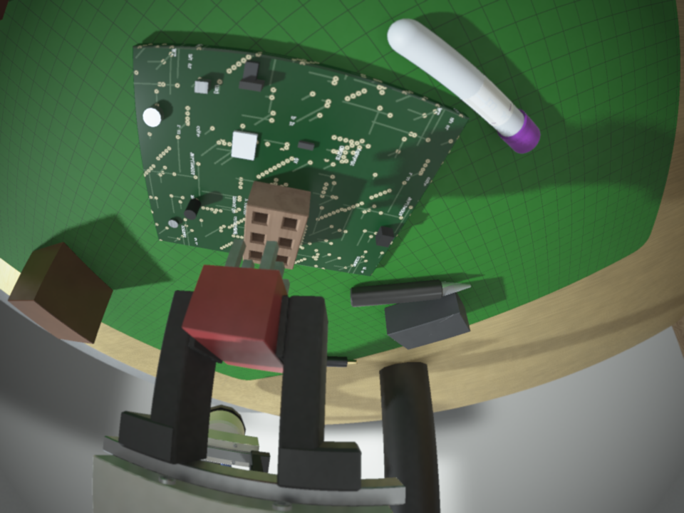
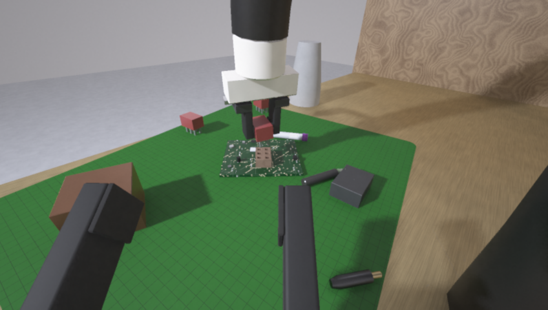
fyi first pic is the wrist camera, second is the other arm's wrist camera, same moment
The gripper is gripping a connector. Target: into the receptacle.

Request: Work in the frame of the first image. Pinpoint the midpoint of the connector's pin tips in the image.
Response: [264, 263]
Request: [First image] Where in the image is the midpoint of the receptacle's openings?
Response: [271, 241]
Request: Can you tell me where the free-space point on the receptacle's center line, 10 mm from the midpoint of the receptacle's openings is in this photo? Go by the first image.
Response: [268, 259]
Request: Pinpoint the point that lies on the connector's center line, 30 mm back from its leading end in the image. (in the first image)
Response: [245, 339]
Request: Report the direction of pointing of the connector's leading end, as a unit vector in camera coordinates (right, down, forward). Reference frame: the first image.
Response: [0.08, -0.81, 0.58]
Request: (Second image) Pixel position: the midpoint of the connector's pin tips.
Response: [262, 142]
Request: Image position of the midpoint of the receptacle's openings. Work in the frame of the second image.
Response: [263, 152]
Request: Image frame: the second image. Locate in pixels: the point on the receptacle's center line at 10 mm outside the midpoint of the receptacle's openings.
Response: [263, 147]
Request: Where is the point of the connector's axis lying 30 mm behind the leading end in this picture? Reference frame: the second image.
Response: [260, 125]
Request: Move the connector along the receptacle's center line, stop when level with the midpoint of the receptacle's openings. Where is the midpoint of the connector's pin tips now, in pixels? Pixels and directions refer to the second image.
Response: [262, 151]
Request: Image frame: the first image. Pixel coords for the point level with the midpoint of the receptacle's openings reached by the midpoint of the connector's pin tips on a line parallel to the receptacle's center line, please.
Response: [270, 231]
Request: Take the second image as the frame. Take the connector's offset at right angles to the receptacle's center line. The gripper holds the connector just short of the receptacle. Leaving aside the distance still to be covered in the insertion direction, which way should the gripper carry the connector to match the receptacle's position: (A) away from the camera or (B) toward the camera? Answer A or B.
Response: B
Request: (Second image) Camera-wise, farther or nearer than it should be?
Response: Farther
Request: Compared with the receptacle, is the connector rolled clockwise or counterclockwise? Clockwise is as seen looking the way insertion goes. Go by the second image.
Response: Counterclockwise
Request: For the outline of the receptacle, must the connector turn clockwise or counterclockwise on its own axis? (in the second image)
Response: Clockwise
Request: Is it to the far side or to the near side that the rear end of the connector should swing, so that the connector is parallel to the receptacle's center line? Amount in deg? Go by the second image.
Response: Far side, 4 deg
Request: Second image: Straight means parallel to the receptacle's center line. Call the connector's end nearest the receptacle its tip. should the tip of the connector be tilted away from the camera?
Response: no
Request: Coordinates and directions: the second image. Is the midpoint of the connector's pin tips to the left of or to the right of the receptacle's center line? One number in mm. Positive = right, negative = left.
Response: -1.5
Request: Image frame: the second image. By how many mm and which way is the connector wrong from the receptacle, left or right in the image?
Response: 1.5 mm left
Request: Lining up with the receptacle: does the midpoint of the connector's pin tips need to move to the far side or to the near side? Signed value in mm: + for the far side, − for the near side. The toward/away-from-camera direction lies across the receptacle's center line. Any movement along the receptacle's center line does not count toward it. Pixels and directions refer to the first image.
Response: 5.8
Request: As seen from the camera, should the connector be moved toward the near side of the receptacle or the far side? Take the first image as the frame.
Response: far
